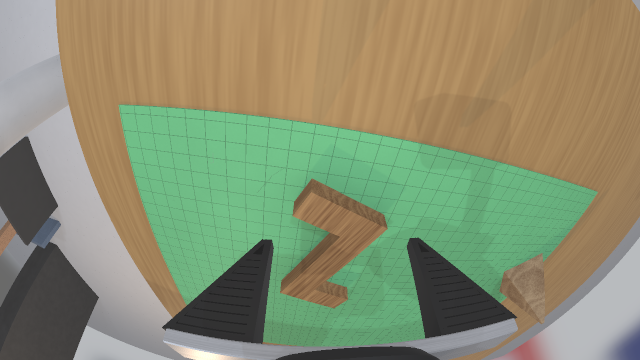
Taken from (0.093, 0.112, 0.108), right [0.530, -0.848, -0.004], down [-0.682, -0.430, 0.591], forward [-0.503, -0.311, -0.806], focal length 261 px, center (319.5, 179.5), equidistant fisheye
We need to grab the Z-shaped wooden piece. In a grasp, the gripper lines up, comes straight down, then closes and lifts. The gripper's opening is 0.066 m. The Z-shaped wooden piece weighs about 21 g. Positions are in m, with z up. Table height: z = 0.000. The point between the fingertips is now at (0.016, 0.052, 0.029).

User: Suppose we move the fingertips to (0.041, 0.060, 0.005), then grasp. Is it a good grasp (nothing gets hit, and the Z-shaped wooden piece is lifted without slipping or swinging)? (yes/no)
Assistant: no

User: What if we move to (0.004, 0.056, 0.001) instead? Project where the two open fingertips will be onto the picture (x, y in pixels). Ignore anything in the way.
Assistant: (264, 216) and (377, 216)
